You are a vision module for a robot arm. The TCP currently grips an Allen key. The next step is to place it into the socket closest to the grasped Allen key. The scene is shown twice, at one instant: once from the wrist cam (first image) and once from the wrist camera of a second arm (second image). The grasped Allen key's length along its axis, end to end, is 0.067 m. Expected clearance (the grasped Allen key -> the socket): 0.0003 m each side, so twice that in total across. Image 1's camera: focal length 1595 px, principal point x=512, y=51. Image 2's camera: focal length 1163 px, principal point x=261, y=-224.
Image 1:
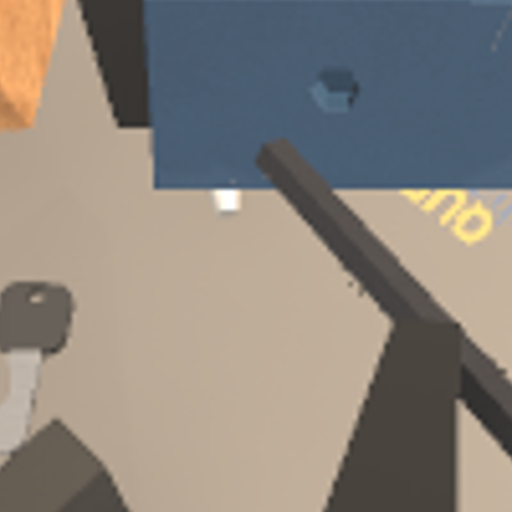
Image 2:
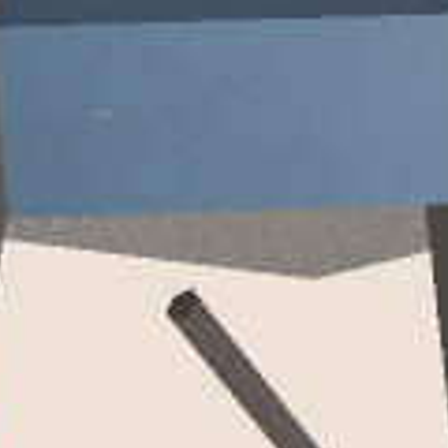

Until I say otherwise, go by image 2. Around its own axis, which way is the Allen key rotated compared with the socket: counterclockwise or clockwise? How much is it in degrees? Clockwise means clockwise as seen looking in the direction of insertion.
Can't tell exactly from this view: probably between 21° clockwise and 12° counterclockwise. I'd look again from closer, or from another side.

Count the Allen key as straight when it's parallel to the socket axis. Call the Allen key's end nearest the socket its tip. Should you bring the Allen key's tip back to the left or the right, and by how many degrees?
The right, 28°

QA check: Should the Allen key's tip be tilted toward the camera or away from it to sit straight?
The tip should be tilted 4° away from the camera.

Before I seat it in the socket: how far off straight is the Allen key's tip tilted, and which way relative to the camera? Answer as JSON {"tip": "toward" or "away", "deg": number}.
{"tip": "toward", "deg": 4}

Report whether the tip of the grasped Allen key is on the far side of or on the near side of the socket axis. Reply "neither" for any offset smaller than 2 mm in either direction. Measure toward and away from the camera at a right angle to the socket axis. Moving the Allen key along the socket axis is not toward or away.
neither

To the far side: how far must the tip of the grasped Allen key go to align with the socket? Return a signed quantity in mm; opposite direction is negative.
0.3

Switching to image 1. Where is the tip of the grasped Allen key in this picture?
x=274, y=156

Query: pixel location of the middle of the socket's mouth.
x=335, y=89

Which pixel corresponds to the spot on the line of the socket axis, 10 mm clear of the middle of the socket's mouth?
x=330, y=122

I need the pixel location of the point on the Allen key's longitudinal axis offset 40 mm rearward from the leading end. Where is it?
x=461, y=364

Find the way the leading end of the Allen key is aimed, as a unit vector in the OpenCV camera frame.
[-0.50, -0.38, 0.77]

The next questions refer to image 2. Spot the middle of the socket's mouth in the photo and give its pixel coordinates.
x=219, y=146

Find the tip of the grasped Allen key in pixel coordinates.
x=181, y=304

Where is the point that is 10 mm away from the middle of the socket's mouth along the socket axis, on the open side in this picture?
x=222, y=221

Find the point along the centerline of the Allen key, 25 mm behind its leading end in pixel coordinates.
x=283, y=430

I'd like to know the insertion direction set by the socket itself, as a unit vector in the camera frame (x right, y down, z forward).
[-0.02, -0.95, -0.31]

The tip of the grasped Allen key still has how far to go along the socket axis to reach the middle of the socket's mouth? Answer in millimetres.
20.8 mm

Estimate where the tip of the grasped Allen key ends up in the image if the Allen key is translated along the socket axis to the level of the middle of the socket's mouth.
x=174, y=151

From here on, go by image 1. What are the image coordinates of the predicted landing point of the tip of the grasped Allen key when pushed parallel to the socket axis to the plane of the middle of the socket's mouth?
x=291, y=84

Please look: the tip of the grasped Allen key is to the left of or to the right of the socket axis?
Left

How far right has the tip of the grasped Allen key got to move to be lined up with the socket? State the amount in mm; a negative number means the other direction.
5.0
